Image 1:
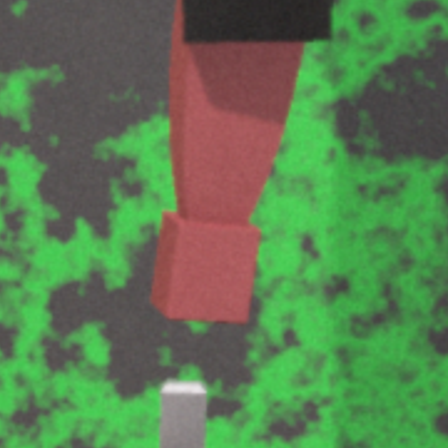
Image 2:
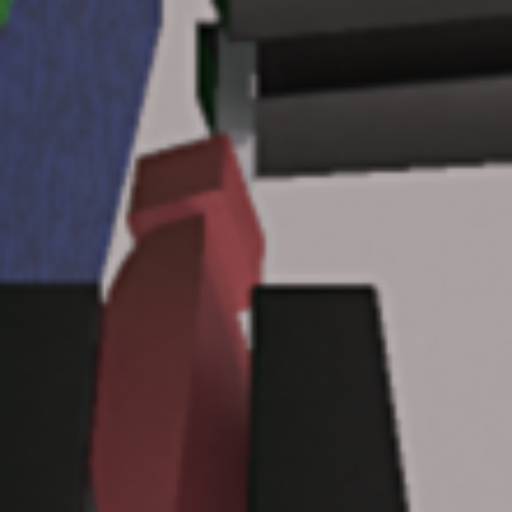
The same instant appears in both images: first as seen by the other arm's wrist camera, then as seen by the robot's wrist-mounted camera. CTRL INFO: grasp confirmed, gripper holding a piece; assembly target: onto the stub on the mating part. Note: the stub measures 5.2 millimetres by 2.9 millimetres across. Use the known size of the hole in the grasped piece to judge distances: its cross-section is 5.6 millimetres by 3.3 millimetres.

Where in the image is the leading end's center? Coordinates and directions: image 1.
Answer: (198, 313)
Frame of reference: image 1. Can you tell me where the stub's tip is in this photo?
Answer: (183, 382)
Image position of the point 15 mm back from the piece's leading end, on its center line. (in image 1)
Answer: (217, 182)
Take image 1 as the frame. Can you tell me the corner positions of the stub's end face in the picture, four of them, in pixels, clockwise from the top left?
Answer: (167, 379), (200, 380), (199, 384), (166, 384)
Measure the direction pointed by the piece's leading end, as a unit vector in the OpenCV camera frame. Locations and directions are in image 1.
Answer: [-0.14, 0.94, 0.30]
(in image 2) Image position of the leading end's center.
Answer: (200, 199)
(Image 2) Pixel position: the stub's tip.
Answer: (234, 166)
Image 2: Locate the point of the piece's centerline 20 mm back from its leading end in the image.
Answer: (187, 320)
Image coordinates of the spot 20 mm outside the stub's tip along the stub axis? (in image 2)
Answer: (230, 311)
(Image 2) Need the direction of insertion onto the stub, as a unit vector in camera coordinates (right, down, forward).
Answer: [0.00, -0.51, 0.86]
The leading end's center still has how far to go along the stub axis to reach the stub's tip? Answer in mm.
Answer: 7 mm
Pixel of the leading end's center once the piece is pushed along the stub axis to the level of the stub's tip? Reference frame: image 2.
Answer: (203, 148)
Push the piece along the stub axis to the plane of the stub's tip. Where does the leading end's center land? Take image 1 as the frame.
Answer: (197, 375)
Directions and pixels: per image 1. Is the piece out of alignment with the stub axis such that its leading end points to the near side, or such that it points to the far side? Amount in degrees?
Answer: 1° to the near side
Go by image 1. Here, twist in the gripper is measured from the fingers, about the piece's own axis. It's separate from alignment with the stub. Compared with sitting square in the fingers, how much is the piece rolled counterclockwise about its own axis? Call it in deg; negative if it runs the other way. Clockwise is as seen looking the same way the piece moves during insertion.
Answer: 18
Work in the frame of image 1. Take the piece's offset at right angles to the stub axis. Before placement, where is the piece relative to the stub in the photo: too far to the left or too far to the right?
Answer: It's too far to the right.
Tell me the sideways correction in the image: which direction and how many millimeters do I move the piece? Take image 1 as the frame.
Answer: Left, 2 mm
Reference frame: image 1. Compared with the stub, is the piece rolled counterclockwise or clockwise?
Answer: Counterclockwise
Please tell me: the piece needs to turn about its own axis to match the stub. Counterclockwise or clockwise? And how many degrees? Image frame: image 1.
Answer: 18° clockwise
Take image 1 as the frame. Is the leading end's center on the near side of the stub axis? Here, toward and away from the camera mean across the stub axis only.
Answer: No
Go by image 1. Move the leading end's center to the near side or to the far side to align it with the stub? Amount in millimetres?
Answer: 2 mm to the near side
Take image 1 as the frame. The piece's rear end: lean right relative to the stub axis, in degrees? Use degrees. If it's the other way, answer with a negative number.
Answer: 7
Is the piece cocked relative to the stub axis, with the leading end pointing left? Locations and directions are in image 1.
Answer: Yes
